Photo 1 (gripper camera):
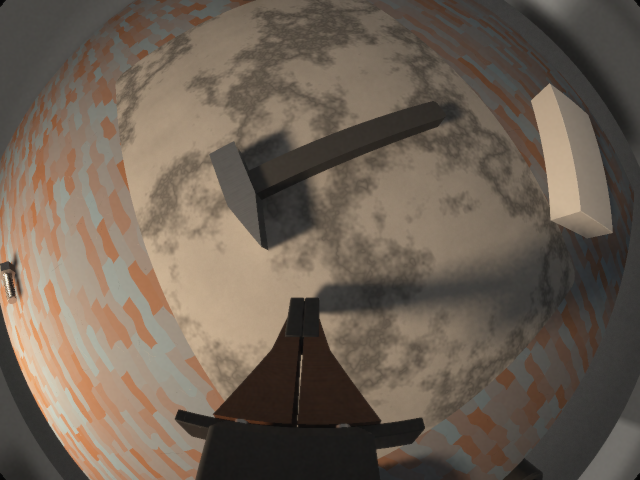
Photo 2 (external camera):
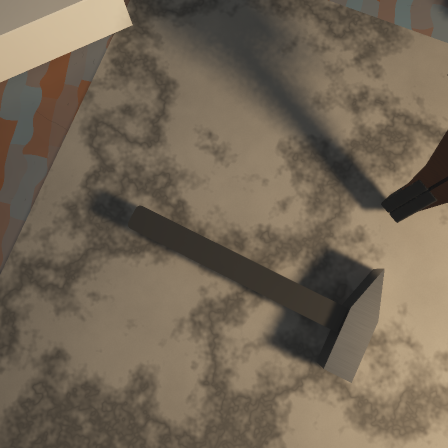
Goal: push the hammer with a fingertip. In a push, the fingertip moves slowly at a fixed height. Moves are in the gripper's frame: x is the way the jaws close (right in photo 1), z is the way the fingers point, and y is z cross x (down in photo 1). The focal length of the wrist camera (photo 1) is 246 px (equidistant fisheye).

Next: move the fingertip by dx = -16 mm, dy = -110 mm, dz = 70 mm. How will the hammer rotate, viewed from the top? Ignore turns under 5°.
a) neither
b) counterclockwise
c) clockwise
b
